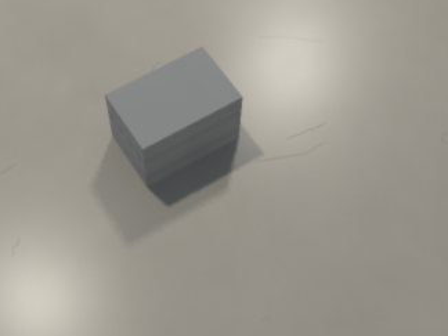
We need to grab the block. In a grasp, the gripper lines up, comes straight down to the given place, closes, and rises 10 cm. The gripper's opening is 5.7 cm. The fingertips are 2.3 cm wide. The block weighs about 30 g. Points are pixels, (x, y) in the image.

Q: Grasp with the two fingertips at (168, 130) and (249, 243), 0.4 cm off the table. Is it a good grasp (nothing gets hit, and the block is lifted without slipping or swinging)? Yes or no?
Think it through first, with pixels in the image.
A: Way in: a finger hits the block at (134, 108).
Answer: No
